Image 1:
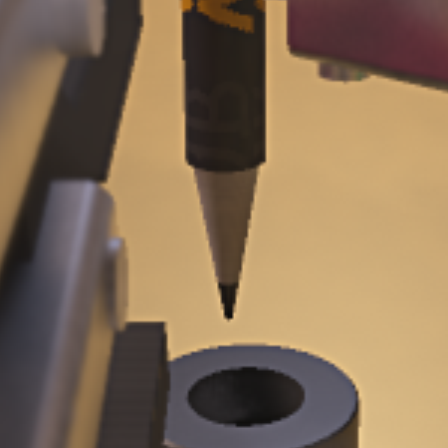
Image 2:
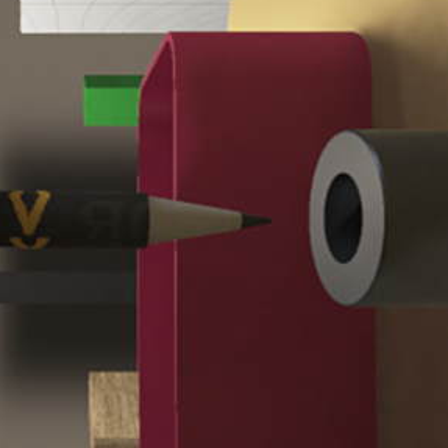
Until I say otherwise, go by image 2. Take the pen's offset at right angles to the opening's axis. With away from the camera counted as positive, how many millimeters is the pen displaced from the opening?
2 mm
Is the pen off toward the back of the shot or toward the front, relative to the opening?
Toward the back
